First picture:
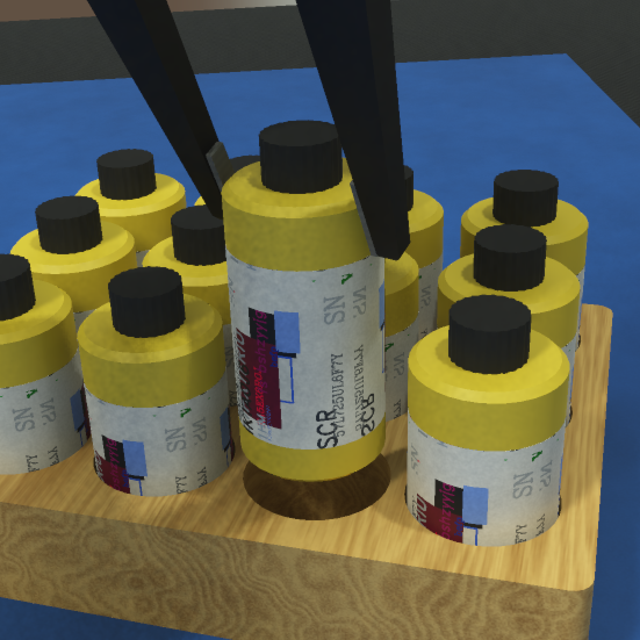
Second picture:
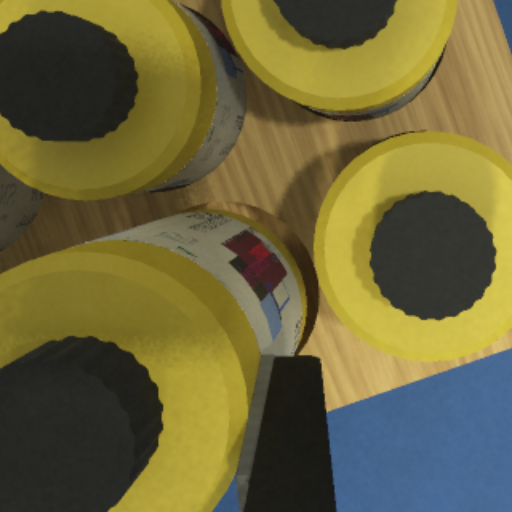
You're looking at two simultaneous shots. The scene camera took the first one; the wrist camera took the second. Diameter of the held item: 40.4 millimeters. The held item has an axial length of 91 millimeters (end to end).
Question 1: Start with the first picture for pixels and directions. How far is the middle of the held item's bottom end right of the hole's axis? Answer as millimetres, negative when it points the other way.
-0.7
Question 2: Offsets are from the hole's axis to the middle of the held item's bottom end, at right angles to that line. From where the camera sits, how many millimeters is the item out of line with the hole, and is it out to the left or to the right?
0.7 mm, to the left
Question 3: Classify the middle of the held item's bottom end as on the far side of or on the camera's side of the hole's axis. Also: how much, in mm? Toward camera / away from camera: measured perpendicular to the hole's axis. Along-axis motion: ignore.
far side, 0.4 mm
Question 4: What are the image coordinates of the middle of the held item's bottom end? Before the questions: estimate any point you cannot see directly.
(313, 443)
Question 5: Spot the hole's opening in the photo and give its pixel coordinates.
(316, 474)
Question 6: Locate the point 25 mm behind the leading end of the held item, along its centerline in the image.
(309, 365)
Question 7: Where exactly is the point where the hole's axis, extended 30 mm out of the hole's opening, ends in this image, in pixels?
(313, 383)
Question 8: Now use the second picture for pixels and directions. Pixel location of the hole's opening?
(225, 295)
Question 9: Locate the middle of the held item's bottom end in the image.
(212, 303)
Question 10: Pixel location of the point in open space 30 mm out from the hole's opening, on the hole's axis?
(194, 321)
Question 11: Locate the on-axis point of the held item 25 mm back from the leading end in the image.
(184, 327)
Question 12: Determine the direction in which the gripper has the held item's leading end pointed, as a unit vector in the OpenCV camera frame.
[0.00, -0.09, 1.00]
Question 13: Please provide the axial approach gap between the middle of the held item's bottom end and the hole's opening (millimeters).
10.3 mm
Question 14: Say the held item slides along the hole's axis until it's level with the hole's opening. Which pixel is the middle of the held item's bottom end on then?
(221, 295)
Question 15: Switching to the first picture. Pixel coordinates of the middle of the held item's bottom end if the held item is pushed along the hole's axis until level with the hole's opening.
(314, 473)
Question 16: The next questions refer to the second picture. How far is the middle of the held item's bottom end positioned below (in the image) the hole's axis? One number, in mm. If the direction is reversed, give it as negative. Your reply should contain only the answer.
0.1
